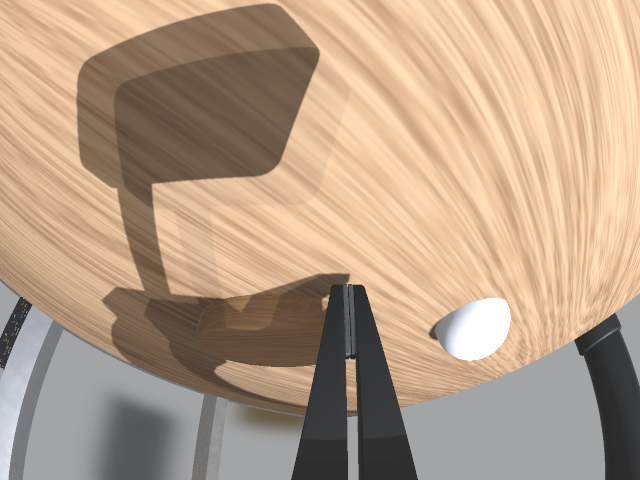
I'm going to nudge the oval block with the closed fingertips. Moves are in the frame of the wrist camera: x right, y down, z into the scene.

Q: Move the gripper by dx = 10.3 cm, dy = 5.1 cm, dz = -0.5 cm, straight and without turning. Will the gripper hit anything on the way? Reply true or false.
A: false
